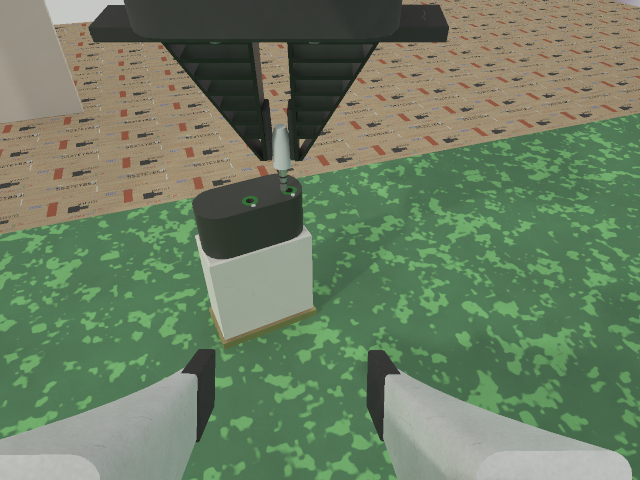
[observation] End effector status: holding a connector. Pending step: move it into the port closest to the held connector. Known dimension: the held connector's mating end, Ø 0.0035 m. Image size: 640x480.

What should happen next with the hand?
Shift the connector 3 mm right. Then push it straight in.

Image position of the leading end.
[283, 189]

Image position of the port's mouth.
[289, 190]

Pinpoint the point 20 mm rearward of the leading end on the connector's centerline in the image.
[281, 154]

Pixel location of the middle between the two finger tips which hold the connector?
[282, 154]

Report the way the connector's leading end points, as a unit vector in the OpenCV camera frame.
[0.00, 0.77, 0.64]

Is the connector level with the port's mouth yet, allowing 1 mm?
yes

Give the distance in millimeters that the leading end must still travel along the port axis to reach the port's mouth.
0 mm

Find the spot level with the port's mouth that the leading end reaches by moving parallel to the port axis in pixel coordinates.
[283, 190]
